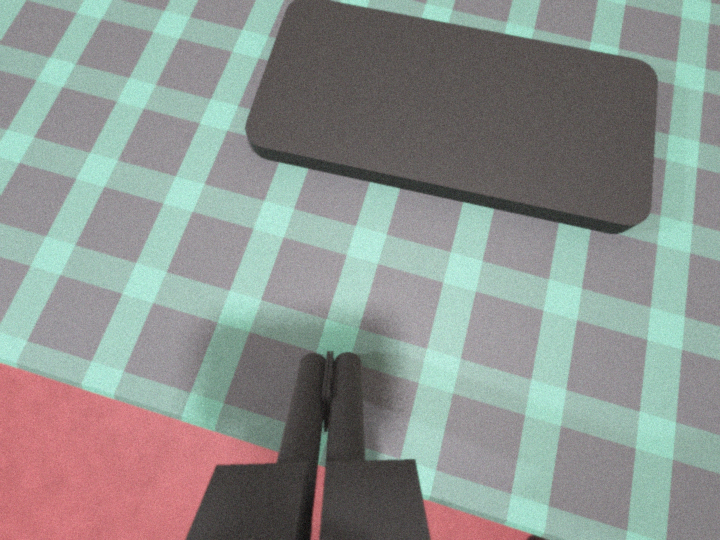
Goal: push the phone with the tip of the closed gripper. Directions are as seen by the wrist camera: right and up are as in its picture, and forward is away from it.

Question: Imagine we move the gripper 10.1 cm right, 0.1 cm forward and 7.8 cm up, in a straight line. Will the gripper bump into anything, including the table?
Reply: No

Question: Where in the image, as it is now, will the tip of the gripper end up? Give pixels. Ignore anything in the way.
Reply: (611, 149)

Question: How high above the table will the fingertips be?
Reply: 2.3 cm
